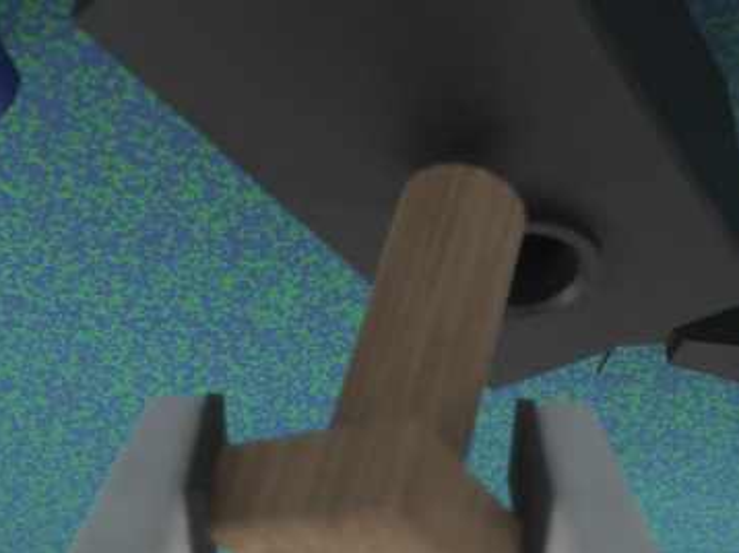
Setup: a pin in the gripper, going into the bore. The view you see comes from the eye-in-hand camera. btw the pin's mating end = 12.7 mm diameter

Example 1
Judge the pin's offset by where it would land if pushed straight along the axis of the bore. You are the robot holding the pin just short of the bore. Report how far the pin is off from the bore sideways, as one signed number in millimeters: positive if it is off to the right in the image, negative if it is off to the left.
-5.4 mm
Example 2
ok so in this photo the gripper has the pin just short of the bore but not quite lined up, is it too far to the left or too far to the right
too far to the left
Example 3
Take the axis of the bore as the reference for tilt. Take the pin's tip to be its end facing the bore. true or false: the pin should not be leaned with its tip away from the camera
true
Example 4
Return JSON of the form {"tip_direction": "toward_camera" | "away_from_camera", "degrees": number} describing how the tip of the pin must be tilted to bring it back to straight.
{"tip_direction": "toward_camera", "degrees": 2}
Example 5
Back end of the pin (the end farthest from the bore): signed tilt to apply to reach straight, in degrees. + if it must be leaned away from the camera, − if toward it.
2°
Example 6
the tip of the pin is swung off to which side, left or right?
right
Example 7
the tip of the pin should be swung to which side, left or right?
left
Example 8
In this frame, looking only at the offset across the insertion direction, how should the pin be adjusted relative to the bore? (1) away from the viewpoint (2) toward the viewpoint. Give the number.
1
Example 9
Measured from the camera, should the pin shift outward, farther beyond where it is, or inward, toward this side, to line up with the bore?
Outward
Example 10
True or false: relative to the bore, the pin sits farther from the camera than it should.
False
